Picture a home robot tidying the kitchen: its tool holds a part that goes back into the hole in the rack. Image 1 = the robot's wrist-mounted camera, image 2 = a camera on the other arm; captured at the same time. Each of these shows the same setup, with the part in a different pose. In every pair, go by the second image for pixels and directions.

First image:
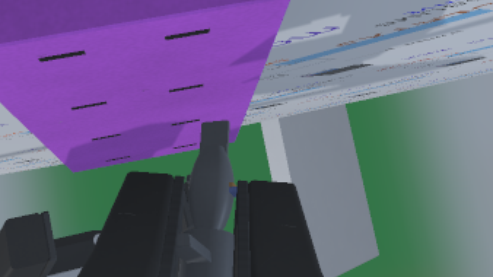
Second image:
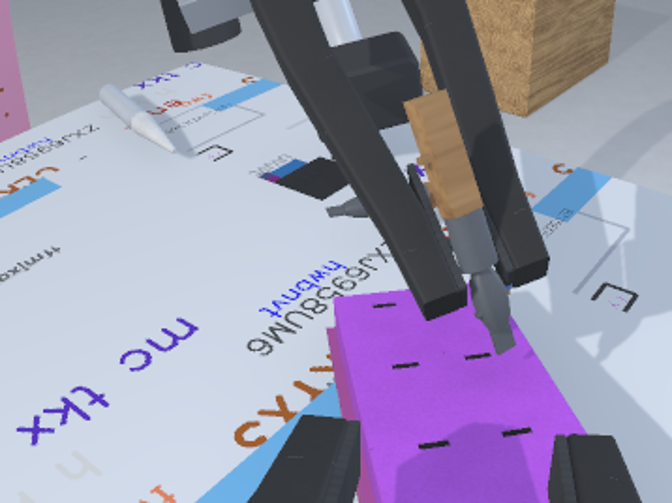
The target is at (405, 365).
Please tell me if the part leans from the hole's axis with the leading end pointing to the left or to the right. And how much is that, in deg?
18° right

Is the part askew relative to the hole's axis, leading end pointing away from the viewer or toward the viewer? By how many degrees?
9° toward
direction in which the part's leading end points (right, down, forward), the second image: [0.30, 0.92, 0.23]
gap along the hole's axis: 5.6 mm

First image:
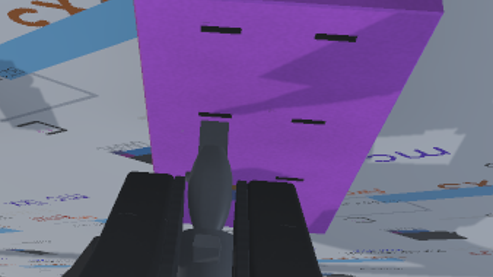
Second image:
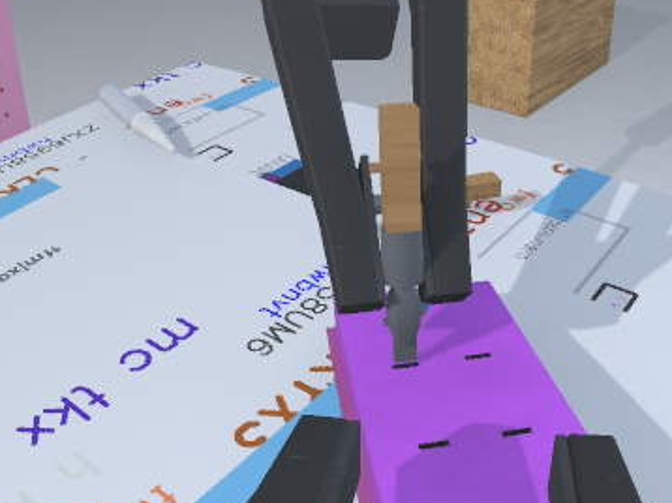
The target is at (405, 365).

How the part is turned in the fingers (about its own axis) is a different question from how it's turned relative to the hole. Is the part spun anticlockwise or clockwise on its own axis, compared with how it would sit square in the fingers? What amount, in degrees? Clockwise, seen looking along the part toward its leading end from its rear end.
0°

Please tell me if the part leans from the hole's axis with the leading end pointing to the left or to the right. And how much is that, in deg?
0°

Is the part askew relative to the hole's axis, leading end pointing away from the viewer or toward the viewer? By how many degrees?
0°
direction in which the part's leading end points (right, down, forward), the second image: [0.00, 0.92, 0.40]
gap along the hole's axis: 1.4 mm

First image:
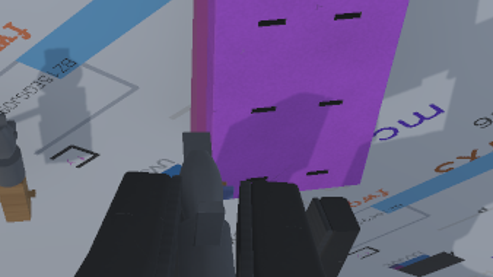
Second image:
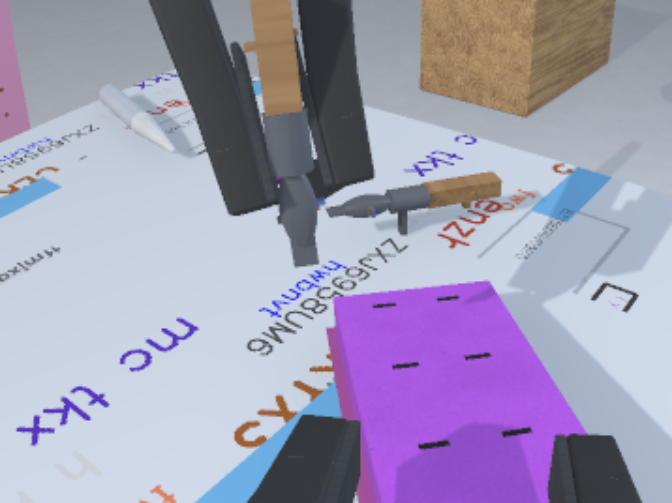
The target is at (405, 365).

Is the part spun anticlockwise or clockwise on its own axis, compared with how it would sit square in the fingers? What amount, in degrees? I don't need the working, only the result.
2° clockwise

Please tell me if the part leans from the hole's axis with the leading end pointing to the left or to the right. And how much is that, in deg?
4° right

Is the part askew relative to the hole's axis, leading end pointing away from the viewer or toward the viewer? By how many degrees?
3° toward
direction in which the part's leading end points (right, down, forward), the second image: [0.08, 0.93, 0.36]
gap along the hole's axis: 28.6 mm

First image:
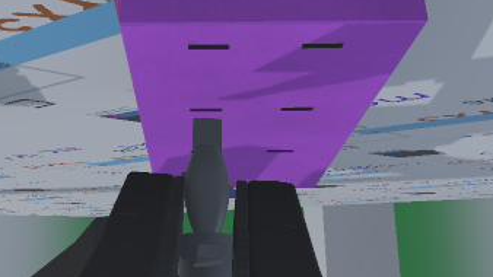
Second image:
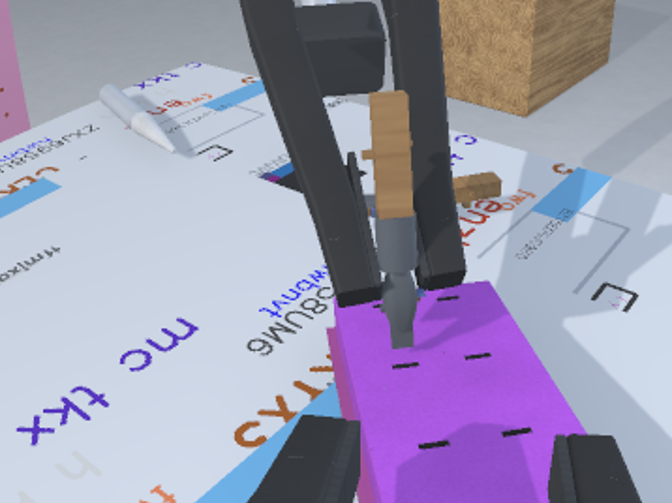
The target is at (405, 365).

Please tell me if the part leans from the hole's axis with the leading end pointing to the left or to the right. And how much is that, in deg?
2° right

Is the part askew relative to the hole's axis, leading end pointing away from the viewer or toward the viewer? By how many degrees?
1° toward
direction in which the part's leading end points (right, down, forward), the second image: [0.03, 0.93, 0.38]
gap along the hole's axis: 2.9 mm

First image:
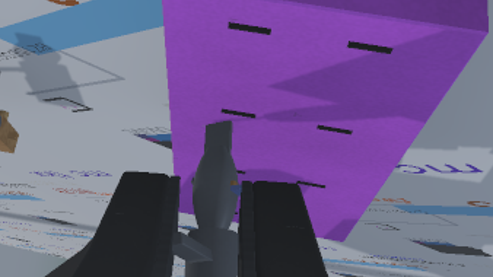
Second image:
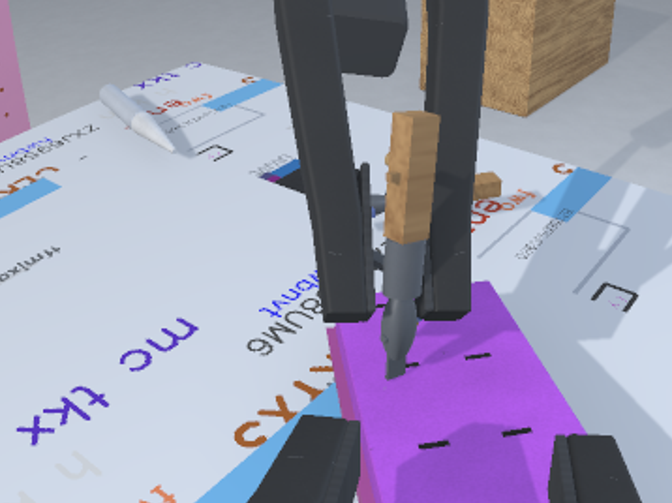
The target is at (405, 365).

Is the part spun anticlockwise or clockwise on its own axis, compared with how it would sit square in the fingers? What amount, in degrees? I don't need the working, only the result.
31° anticlockwise

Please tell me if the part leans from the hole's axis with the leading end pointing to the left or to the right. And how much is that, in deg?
6° left

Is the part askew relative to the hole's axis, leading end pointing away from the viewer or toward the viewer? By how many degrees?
4° toward
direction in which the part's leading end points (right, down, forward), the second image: [-0.10, 0.94, 0.32]
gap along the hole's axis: 0.5 mm

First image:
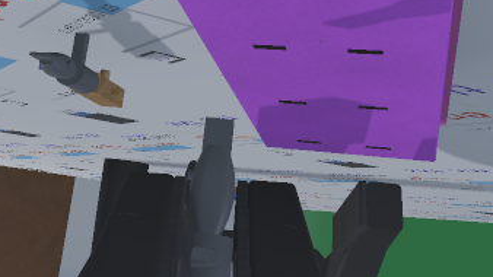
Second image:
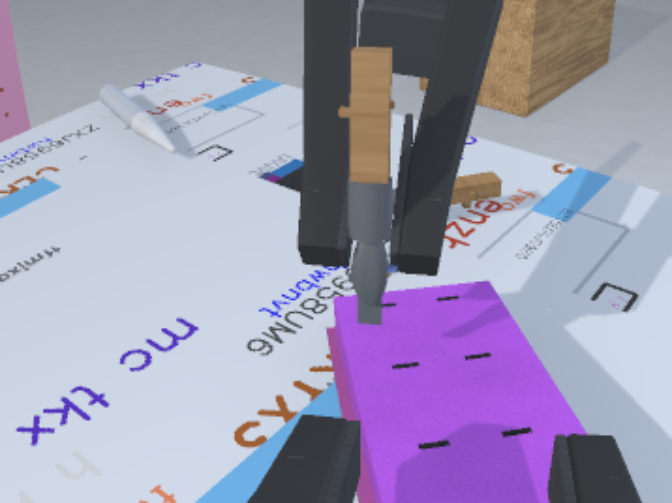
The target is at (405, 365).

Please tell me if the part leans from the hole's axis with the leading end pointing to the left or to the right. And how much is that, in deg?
3° left

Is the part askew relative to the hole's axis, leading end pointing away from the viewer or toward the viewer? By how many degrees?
0°
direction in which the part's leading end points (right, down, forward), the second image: [-0.04, 0.92, 0.39]
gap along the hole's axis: 13.9 mm
